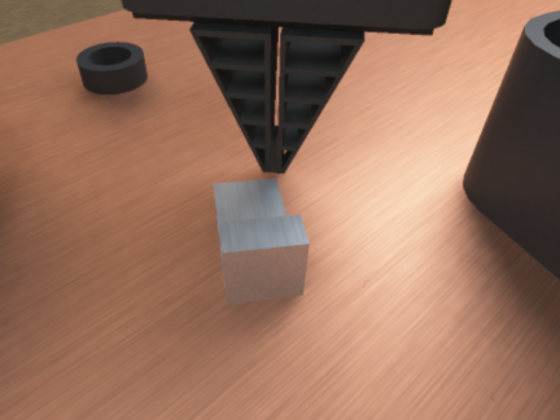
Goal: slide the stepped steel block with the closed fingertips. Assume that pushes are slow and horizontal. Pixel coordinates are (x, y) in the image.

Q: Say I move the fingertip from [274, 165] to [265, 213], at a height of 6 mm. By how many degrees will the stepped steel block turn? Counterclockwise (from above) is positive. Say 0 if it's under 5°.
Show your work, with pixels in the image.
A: In the image, it goes mostly down.
The center of mass is at [257, 241]. Projected to the push's height, it's at [257, 248].
The push's line passes through the center of mass.
Pushing down, through the center of mass, slides it with almost no turn.
Answer: 0
